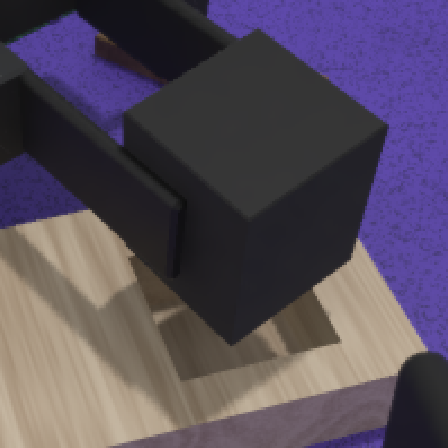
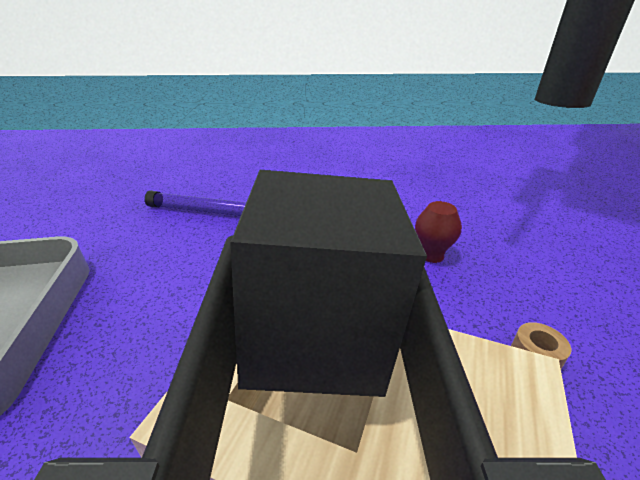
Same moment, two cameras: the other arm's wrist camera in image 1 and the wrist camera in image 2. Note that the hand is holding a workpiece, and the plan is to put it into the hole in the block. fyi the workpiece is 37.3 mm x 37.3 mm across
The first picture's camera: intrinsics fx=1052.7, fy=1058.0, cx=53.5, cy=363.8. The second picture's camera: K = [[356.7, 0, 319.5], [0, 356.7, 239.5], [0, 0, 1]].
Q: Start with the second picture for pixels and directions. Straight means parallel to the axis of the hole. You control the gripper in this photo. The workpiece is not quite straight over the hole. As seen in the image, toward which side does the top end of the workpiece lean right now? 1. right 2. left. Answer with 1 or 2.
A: 1
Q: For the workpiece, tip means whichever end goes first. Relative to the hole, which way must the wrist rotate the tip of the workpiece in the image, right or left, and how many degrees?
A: Right, 5 degrees
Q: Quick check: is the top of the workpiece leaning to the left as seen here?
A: No.
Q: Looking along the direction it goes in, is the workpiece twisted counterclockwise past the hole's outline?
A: Yes.
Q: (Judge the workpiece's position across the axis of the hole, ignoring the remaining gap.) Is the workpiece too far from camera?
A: No
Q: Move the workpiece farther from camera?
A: Yes
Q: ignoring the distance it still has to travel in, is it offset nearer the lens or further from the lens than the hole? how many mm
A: nearer the lens, 1.0 mm
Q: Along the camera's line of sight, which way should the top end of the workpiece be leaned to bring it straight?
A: Toward the camera
